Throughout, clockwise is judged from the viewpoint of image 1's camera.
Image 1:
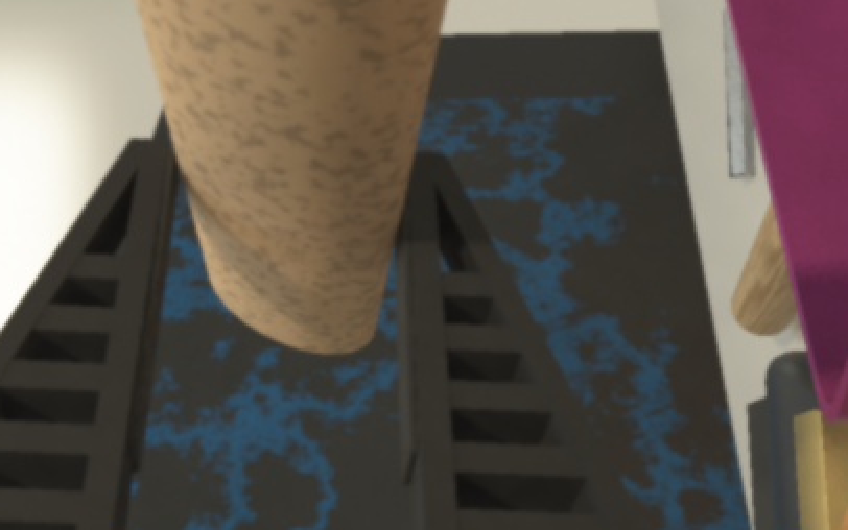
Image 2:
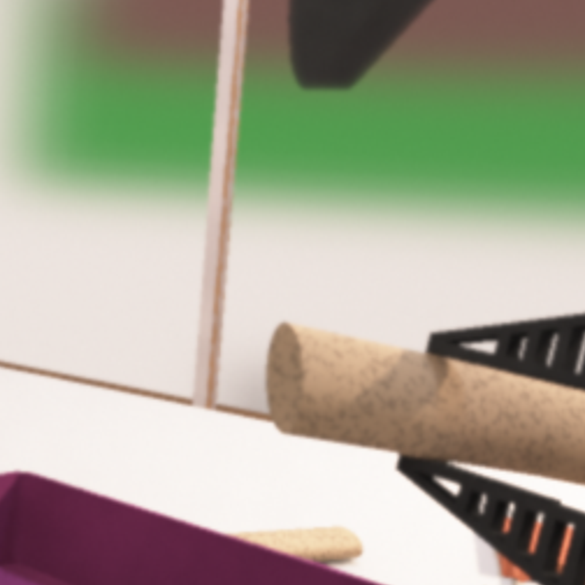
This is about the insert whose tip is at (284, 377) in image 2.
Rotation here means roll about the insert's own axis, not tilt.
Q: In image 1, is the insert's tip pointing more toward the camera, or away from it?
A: away

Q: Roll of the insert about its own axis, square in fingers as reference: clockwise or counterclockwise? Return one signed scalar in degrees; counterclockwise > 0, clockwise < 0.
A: -25

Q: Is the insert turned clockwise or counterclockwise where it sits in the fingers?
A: clockwise
